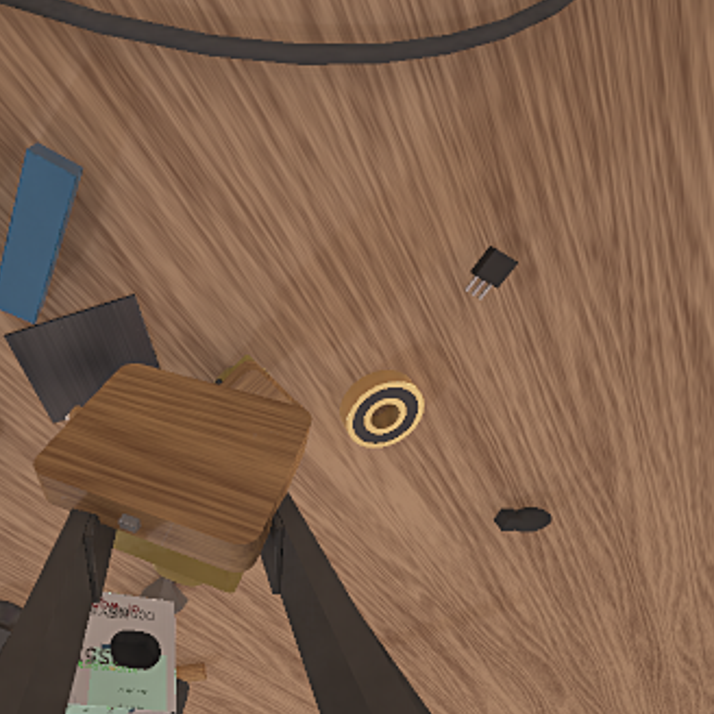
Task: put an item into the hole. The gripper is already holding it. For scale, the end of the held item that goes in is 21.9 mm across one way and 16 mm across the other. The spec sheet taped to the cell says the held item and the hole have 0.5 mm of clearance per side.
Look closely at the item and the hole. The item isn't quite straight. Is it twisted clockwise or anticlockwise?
clockwise
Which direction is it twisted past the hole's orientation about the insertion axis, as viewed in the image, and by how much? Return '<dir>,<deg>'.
clockwise,27
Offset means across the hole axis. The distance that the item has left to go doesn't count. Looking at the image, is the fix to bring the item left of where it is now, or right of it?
The fix is to bring it right.
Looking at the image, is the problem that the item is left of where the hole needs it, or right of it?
It's left of it.
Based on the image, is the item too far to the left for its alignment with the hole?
Yes
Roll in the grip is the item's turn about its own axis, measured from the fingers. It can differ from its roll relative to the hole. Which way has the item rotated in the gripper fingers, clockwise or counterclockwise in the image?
Clockwise
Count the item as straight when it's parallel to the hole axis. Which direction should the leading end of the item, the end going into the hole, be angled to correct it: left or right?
left
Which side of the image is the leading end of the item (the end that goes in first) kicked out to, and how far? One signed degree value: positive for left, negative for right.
-21°
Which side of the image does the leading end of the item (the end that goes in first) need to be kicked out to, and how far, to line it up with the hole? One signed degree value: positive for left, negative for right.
21°
